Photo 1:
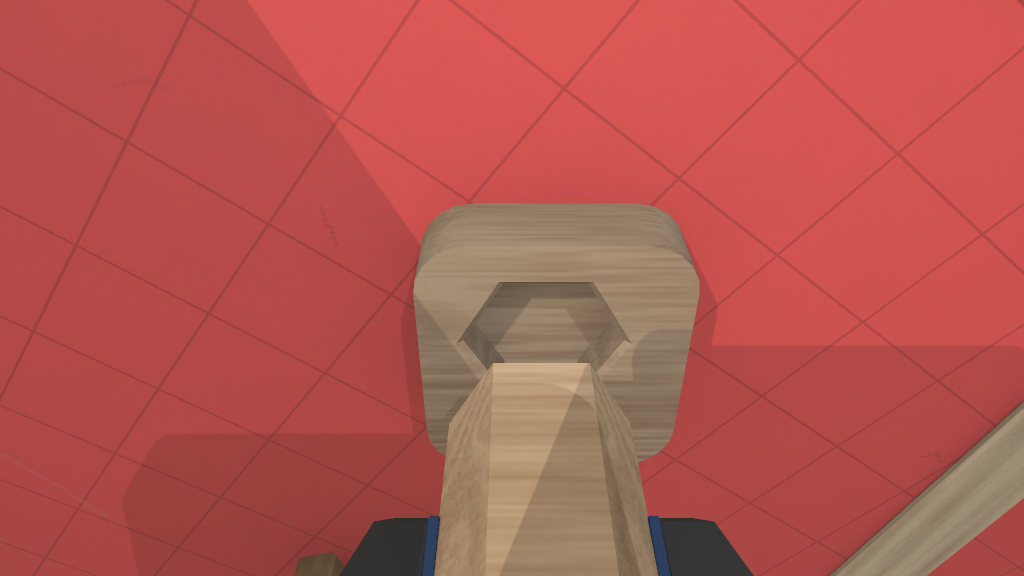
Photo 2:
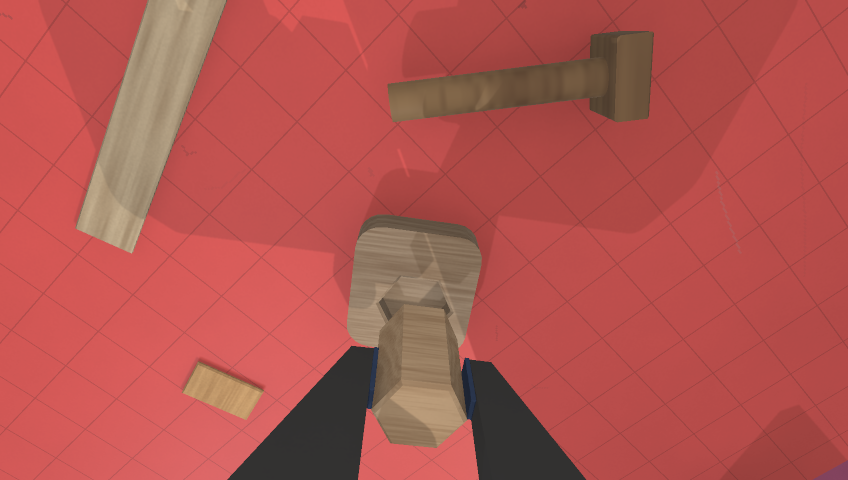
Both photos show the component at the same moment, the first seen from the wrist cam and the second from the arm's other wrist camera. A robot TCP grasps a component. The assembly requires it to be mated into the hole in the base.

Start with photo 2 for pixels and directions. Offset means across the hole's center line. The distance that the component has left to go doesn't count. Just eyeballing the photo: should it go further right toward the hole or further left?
It should go further left.
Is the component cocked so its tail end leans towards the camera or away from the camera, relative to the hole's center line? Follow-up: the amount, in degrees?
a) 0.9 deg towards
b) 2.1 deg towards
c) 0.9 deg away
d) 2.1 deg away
d
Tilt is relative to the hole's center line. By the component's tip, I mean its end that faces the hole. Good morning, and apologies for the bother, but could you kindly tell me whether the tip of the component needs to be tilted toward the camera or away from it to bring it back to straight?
Away
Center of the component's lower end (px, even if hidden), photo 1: (539, 418)
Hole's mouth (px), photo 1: (544, 344)
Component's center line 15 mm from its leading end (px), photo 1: (543, 518)
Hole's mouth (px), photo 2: (414, 307)
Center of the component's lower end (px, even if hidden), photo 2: (418, 333)
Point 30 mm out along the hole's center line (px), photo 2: (415, 368)
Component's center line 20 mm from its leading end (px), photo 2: (419, 381)
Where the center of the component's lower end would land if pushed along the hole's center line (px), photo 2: (418, 307)
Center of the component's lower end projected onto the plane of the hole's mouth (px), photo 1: (536, 344)
